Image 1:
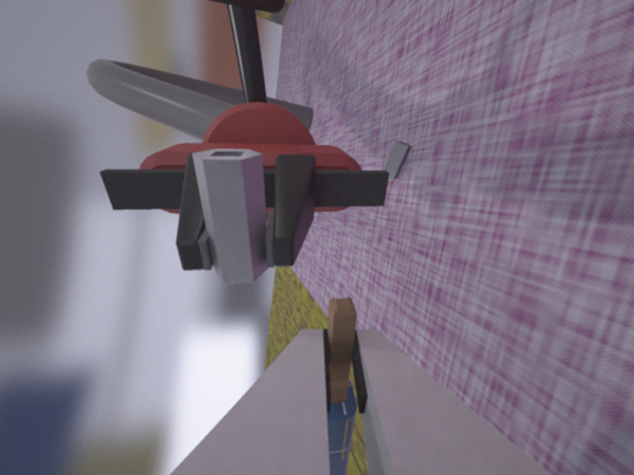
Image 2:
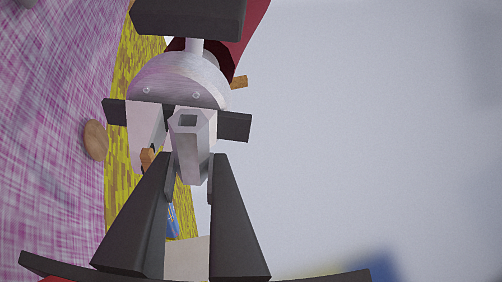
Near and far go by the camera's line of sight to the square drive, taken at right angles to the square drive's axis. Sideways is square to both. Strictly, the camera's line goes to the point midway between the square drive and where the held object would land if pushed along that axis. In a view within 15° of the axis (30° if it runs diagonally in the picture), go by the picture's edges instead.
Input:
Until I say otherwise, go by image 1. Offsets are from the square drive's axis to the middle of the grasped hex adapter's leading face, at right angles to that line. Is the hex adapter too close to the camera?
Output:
No.
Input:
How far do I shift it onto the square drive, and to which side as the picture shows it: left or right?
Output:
27.1 mm to the right
